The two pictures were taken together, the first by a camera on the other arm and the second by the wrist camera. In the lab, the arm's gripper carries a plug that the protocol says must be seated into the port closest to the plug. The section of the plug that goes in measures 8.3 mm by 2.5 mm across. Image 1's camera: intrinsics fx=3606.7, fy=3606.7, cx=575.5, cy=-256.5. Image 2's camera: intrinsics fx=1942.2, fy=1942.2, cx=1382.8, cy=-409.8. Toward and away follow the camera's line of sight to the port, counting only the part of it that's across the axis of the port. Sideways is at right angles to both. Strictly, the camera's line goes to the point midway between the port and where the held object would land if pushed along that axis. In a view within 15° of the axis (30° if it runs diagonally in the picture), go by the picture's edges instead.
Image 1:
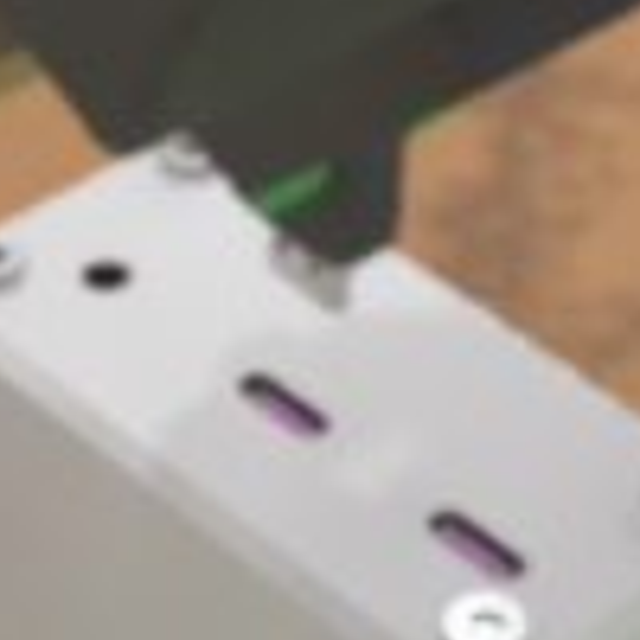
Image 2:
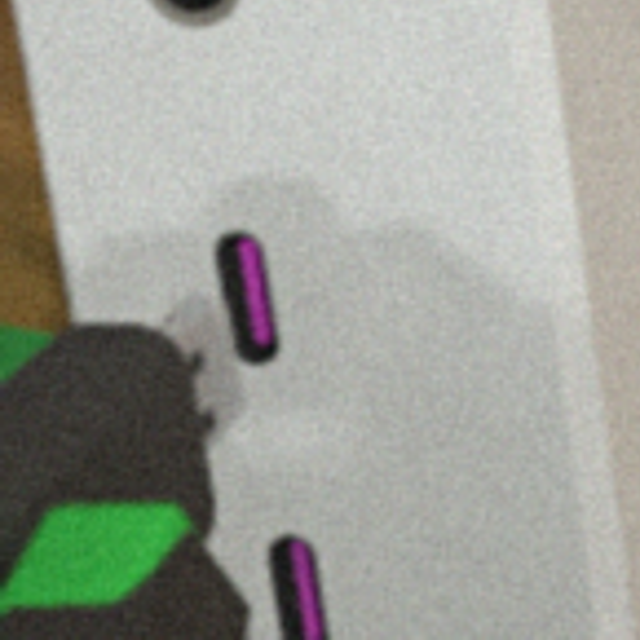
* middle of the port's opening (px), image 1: (283, 404)
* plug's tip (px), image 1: (308, 285)
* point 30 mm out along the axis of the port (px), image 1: (290, 76)
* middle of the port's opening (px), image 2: (247, 298)
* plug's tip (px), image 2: (216, 354)
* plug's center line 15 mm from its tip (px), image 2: (32, 541)
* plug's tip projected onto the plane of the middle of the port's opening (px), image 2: (301, 275)
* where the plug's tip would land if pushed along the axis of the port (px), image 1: (306, 374)

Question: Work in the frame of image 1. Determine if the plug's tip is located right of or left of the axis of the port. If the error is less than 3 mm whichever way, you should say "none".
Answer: none

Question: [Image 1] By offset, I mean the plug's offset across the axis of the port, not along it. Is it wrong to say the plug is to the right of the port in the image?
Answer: No

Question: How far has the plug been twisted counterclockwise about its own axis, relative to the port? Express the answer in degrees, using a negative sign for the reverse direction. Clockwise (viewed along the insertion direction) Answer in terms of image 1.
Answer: -1.0

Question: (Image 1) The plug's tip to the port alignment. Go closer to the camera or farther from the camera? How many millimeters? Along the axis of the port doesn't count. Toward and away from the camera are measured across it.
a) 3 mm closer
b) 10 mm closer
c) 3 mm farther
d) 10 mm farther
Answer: a

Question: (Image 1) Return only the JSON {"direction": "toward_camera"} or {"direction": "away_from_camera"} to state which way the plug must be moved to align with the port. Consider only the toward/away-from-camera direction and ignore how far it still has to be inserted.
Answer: {"direction": "toward_camera"}
